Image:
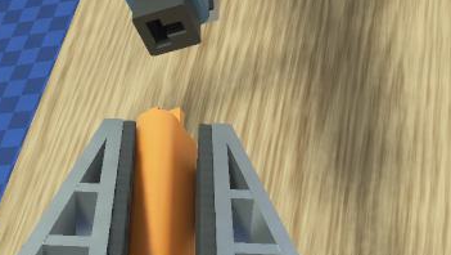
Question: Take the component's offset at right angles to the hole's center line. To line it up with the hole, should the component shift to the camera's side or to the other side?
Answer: the camera's side
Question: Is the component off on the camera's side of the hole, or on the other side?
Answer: the other side
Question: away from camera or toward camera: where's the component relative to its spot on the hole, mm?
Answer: away from camera, 6.3 mm
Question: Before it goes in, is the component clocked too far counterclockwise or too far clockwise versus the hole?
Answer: counterclockwise
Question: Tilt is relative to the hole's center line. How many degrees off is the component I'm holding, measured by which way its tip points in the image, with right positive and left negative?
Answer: 2°
